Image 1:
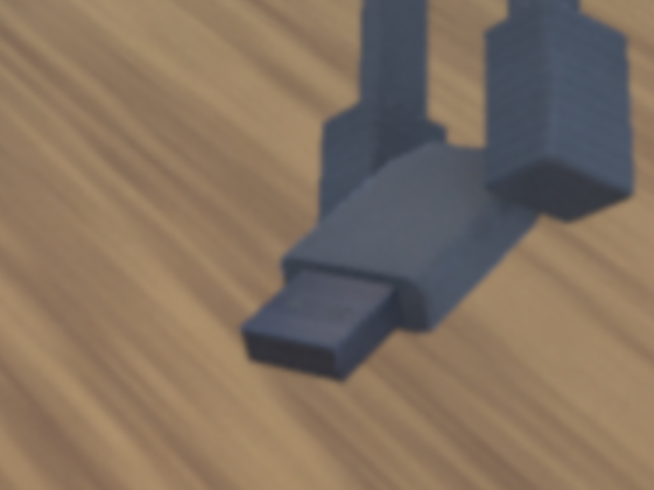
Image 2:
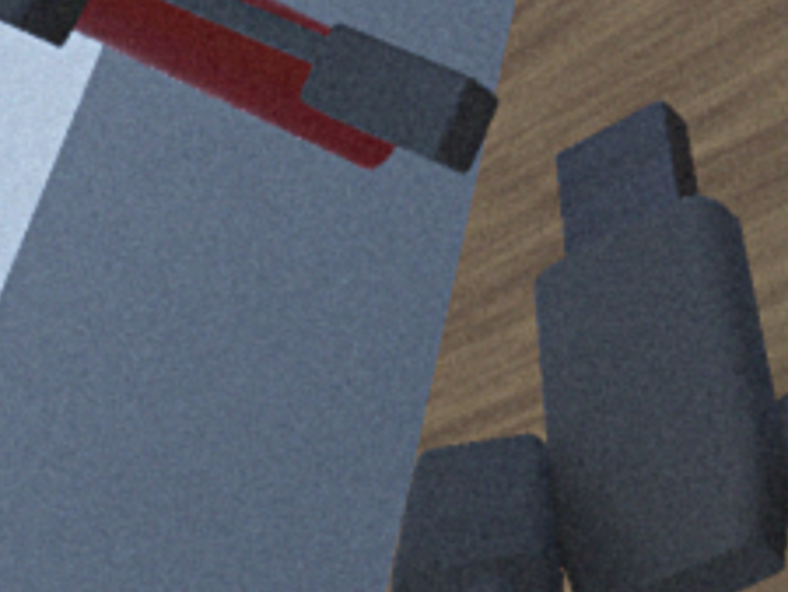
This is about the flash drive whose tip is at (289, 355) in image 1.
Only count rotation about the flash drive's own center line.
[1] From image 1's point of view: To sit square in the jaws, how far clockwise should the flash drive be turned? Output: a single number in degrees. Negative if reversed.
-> -29
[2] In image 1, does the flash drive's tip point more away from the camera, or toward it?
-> toward
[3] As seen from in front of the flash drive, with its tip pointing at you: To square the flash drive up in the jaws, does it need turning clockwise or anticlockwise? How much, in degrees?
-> anticlockwise, 29°
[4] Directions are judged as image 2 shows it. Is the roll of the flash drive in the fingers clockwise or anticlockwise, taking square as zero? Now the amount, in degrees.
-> anticlockwise, 29°
